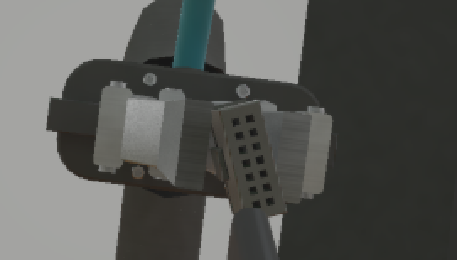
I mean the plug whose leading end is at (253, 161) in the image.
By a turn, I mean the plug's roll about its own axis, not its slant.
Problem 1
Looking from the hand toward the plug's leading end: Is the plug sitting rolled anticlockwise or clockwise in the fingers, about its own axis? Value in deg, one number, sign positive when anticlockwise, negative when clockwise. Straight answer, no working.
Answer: -21
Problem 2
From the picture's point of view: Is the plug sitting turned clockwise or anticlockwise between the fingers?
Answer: Anticlockwise
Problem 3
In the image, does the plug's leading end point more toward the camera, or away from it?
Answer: Toward
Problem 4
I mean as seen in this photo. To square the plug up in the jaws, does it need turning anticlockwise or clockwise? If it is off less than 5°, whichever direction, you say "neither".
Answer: Clockwise
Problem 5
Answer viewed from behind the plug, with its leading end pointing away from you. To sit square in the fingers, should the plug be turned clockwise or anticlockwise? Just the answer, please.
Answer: Anticlockwise
